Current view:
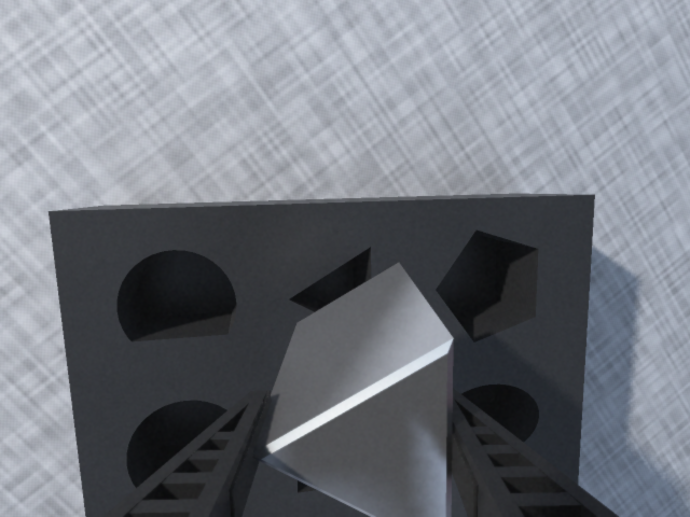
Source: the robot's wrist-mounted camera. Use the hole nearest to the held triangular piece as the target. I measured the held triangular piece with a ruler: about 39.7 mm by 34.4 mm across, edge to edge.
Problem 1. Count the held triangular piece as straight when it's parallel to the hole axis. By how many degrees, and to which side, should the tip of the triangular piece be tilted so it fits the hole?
11° to the left

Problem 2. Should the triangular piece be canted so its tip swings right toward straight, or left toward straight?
Left
